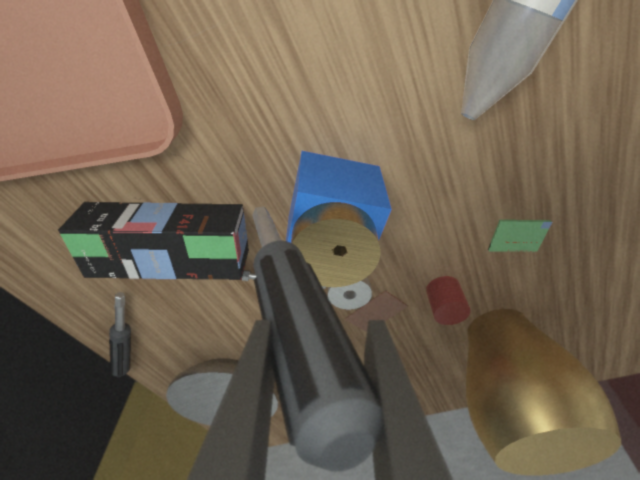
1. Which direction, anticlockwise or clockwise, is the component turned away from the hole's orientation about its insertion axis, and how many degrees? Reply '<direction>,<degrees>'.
anticlockwise,12.2
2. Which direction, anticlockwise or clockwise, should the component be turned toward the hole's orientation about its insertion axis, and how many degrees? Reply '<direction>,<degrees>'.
clockwise,12.2
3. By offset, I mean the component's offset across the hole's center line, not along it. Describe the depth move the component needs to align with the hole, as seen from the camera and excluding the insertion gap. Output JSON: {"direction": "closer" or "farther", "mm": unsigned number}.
{"direction": "farther", "mm": 24.4}
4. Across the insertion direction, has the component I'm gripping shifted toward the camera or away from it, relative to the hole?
It has shifted toward the camera.
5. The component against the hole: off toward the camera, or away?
toward the camera
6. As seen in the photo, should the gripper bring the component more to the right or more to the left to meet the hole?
It should bring it more to the right.
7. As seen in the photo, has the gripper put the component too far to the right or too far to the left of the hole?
It has put it too far to the left.
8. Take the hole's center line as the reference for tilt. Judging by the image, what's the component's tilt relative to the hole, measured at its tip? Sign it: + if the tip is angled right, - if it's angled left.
-14.6°
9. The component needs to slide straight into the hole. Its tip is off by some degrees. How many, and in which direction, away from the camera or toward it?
14.5 degrees, away from the camera.
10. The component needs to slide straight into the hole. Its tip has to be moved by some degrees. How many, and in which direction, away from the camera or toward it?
14.5 degrees, toward the camera.
